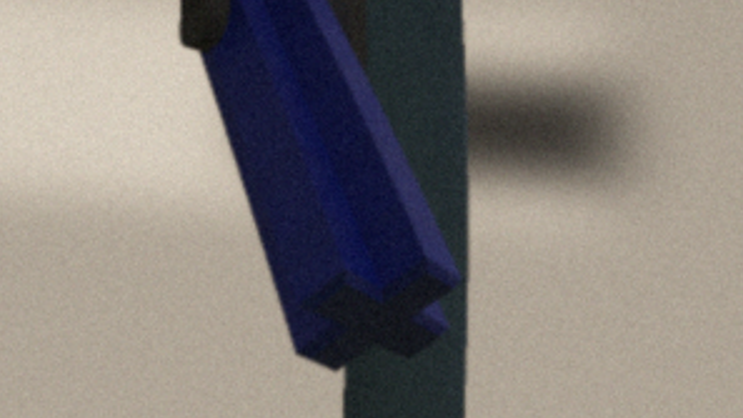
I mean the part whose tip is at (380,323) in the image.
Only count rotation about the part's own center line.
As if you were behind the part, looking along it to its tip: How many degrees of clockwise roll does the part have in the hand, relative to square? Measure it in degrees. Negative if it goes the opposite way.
-16
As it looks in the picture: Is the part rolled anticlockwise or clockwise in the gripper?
clockwise
